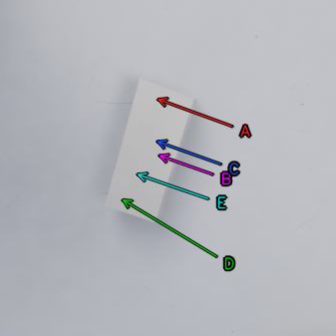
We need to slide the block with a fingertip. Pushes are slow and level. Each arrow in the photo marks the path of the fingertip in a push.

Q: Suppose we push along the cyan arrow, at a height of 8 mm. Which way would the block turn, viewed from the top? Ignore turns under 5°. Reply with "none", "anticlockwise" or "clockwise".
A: clockwise
